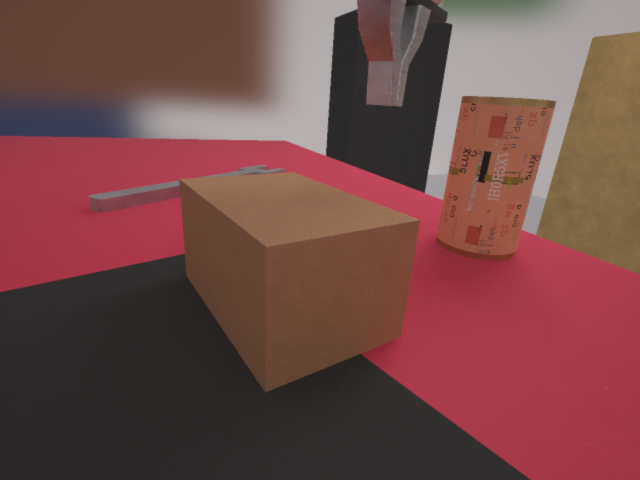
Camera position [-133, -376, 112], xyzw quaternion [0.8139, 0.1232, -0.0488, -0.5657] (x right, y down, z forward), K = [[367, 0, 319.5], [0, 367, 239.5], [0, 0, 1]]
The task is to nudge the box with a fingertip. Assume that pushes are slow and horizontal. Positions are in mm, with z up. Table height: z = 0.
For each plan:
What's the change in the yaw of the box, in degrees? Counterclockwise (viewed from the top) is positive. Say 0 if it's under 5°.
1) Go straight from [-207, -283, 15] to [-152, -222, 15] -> 47
